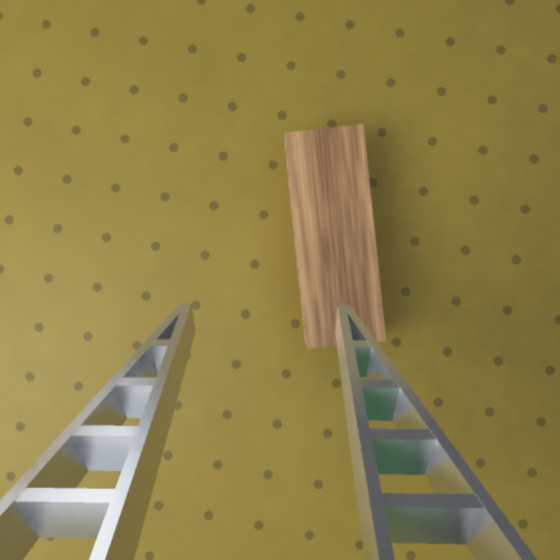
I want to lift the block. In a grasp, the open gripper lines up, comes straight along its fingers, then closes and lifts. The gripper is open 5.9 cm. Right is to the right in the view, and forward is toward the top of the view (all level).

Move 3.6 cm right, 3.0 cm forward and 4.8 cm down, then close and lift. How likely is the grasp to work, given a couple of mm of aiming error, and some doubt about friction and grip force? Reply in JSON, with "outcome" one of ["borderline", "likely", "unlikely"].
{"outcome": "borderline"}

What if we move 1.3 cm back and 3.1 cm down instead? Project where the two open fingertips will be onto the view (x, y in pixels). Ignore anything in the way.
[207, 340] and [328, 341]

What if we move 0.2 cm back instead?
[193, 323] and [336, 324]

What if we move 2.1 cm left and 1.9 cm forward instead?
[143, 273] and [285, 273]

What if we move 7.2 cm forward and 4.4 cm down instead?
[213, 172] and [326, 172]

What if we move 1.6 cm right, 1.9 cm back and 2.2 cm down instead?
[238, 354] and [365, 355]

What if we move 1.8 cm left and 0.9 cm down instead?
[156, 316] and [291, 316]

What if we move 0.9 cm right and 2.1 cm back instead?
[214, 367] and [358, 368]

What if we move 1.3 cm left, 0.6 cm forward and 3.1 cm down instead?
[182, 300] and [302, 301]
